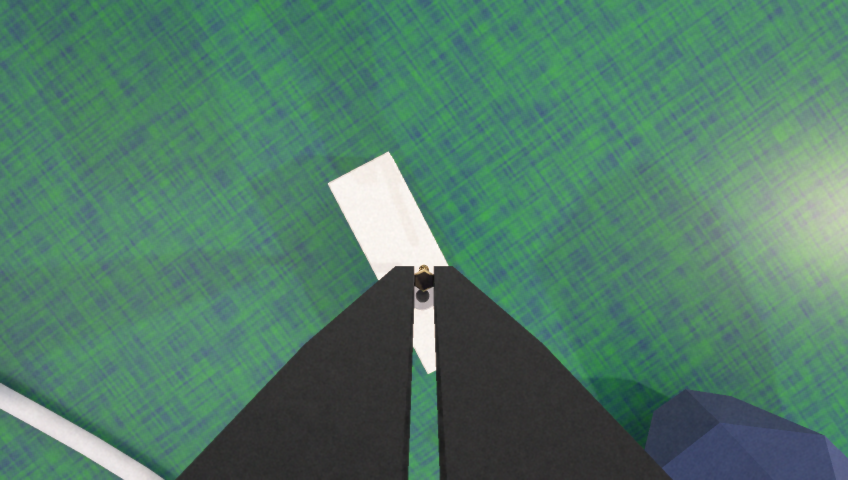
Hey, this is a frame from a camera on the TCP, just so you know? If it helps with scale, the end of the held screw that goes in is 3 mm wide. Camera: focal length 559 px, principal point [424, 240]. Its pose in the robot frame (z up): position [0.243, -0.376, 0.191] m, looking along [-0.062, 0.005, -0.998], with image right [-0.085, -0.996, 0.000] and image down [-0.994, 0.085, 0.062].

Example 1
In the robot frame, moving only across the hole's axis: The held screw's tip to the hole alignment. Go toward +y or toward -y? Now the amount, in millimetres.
1 mm +y
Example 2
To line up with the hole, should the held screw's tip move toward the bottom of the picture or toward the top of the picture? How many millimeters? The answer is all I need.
8 mm down
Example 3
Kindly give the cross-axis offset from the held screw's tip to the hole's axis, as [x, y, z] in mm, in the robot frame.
[-7.9, 1.1, 0.0]
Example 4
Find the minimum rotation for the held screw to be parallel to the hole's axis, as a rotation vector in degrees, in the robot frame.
[0, 0, 0]
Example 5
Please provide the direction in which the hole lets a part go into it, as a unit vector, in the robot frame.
[0.00, 0.00, -1.00]
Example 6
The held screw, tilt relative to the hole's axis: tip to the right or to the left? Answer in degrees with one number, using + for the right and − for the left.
0
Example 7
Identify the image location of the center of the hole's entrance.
[422, 295]
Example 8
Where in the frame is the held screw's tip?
[424, 269]
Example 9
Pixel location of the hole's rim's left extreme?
[415, 295]
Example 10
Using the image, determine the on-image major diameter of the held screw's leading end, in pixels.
10
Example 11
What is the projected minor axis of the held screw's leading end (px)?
10
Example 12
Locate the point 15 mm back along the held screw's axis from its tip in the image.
[424, 276]
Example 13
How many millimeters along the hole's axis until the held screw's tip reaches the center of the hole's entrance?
Unclear from nearly end-on: about 0 to 6 mm. A side view would help.
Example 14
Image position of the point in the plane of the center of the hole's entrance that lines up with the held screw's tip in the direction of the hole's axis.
[424, 268]
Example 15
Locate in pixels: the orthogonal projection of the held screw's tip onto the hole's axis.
[422, 297]
